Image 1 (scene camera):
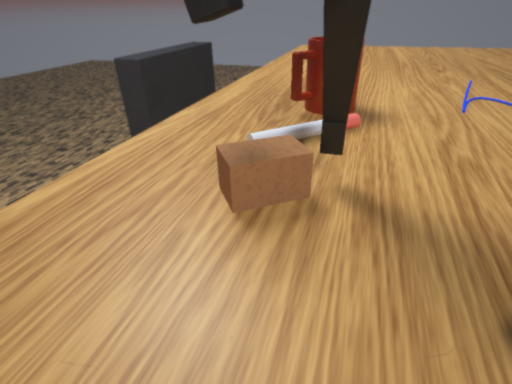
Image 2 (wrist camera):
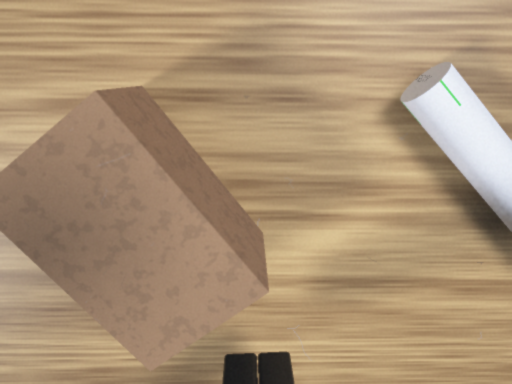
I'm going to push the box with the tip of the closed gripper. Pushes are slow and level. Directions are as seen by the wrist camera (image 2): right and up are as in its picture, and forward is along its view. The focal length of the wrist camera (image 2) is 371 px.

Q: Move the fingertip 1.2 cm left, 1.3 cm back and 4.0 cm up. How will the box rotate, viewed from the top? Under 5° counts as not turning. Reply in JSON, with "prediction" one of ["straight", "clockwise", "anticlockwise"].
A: {"prediction": "anticlockwise"}

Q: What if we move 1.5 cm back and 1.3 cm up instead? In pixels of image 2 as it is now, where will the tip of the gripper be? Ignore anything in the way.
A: [258, 352]

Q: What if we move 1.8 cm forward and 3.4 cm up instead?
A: [257, 254]
